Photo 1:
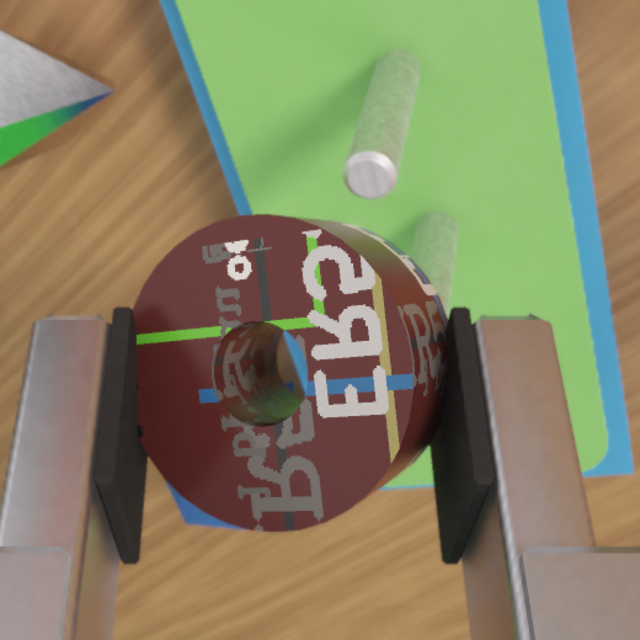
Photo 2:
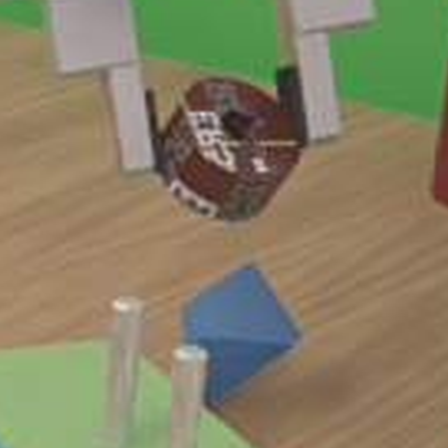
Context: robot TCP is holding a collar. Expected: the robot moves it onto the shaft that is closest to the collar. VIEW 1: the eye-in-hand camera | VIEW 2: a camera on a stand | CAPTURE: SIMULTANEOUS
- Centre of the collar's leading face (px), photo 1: x=318, y=358
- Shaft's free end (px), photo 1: x=368, y=179
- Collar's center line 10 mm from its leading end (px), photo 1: x=283, y=367
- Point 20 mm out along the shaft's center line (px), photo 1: x=349, y=248
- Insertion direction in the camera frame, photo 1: [0.21, -0.59, 0.78]
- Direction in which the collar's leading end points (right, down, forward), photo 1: [0.41, -0.05, 0.91]
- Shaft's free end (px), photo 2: x=191, y=350
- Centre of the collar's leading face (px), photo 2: x=212, y=171
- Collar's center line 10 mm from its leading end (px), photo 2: x=230, y=144
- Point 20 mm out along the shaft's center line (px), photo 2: x=199, y=276
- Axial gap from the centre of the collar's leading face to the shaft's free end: 48.6 mm
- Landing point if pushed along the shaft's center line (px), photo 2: x=191, y=354
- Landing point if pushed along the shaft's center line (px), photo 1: x=372, y=161

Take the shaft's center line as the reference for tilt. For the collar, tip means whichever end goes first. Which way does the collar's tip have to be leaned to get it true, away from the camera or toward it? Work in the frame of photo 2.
Toward

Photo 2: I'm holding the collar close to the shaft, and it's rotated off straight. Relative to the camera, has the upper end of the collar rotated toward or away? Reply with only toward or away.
toward

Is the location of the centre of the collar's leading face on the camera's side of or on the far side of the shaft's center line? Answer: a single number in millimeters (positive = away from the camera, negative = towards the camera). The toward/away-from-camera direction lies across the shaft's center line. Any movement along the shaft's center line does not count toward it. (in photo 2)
-3.2

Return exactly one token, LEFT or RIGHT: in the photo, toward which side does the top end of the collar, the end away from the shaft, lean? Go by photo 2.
RIGHT

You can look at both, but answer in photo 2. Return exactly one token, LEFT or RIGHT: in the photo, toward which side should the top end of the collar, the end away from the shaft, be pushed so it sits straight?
LEFT
